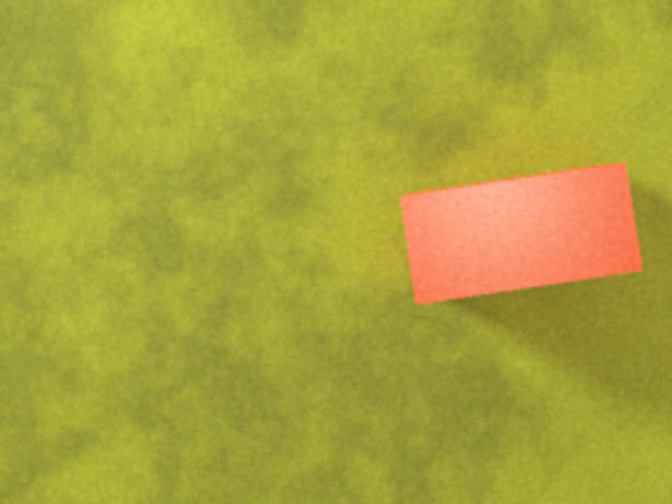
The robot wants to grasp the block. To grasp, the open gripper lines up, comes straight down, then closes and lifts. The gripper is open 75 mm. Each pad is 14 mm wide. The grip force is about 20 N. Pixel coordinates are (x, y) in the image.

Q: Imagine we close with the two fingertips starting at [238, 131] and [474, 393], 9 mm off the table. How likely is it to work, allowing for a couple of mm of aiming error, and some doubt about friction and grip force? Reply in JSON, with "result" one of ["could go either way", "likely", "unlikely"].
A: {"result": "unlikely"}
